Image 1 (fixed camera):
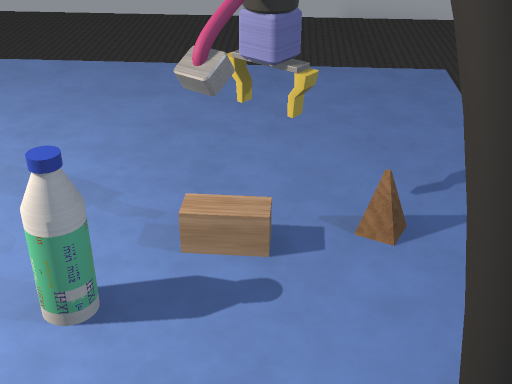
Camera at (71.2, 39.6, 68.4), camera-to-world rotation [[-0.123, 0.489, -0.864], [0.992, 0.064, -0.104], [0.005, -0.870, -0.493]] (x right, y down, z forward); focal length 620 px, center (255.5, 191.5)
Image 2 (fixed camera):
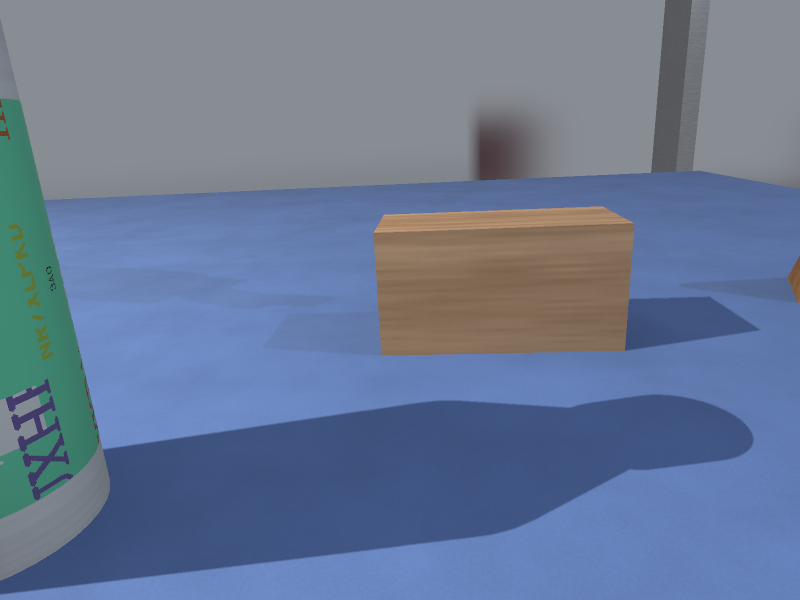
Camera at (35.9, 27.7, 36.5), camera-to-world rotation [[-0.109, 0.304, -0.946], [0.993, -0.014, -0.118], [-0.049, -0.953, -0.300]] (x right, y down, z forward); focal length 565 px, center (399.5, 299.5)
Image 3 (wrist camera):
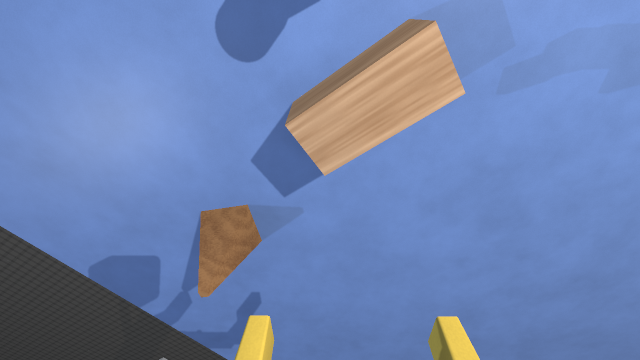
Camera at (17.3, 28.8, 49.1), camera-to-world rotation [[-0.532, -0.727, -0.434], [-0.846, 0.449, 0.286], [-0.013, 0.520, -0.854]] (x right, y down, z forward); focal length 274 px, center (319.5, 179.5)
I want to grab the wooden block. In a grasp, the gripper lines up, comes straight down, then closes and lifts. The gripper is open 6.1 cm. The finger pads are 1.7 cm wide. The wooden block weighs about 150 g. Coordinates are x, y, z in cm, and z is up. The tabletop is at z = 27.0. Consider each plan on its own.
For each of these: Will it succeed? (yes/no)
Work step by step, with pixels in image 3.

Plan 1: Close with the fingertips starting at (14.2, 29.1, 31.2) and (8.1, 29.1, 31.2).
Open fingertips: (346, 66) and (388, 145)
Their height above the table: 4.2 cm
Way in: clear.
The fingers overlap it by 1.1 cm from their tips.
Width at the pads: 4.5 cm
Once gripped, the pads press on it head-on.
Weight: about 150 g
Center of mass: (366, 98), 0.2 cm horizontally from the middle of where it's gripped
The pads can hold that.
Answer: yes

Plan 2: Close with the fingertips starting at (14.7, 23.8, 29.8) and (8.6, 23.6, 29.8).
Open fingertips: (418, 2) and (455, 90)
Their height above the table: 2.8 cm
Way in: clear.
The fingers overlap it by 2.5 cm from their tips.
Width at the pads: 4.5 cm
Once gripped, the pads press on it head-on.
Weight: about 150 g
Center of mass: (366, 98), 5.0 cm horizontally from the middle of where it's gripped
The pads can hold that.
Answer: yes

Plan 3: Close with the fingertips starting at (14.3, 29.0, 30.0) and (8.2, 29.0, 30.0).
Open fingertips: (345, 59) and (385, 135)
Their height above the table: 3.0 cm
Way in: clear.
The fingers overlap it by 2.4 cm from their tips.
Width at the pads: 4.5 cm
Once gripped, the pads press on it head-on.
Weight: about 150 g
Center of mass: (366, 98), 0.1 cm horizontally from the middle of where it's gripped
The pads can hold that.
Answer: yes
